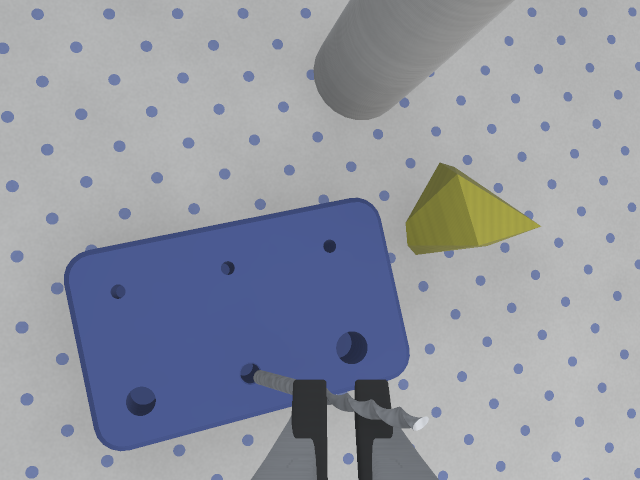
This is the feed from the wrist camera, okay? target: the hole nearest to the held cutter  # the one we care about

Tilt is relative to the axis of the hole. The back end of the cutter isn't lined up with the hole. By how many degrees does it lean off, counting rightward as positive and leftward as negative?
+16°
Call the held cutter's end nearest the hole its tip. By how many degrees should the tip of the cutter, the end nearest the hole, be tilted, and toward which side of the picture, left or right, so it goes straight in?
16° to the right
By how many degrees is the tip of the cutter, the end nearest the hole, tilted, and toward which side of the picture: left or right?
16° to the left
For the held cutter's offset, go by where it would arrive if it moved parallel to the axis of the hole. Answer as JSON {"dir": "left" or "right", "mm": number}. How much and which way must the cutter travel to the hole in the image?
{"dir": "left", "mm": 1.2}
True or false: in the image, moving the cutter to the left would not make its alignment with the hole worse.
True
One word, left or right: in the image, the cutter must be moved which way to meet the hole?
left
